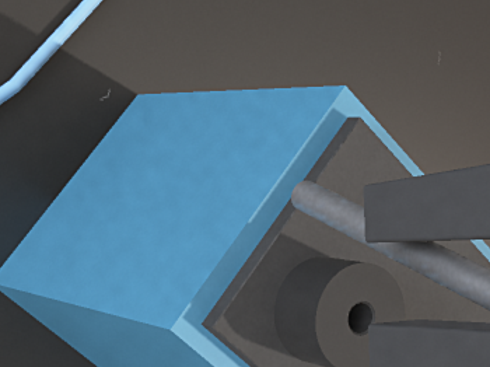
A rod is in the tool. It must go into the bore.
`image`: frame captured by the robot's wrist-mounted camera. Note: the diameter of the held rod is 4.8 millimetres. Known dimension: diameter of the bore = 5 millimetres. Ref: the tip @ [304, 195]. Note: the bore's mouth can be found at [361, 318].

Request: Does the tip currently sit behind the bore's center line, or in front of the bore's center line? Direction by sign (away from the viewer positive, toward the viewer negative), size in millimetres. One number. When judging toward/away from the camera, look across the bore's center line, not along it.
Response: -15.9
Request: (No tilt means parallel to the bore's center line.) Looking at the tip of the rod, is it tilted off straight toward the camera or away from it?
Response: Toward
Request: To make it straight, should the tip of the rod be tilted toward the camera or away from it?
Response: The tip should be tilted 2.5° away from the camera.
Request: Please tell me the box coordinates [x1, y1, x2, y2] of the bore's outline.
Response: [349, 303, 373, 333]
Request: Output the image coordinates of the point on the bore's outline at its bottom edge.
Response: [359, 333]
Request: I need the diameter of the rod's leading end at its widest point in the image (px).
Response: 31 px
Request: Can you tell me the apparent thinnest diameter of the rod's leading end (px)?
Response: 25 px
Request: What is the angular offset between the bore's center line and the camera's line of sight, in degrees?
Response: 37.8 degrees
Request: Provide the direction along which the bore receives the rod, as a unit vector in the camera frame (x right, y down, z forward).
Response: [-0.64, -0.09, 0.76]
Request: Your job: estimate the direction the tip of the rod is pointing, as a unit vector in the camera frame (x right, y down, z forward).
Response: [-0.62, -0.32, 0.71]
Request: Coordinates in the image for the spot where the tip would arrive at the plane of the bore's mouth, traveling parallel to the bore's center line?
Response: [296, 194]
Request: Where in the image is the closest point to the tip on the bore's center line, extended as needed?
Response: [369, 319]
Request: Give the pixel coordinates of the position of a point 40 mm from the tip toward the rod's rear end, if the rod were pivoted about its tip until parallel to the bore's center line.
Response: [481, 208]
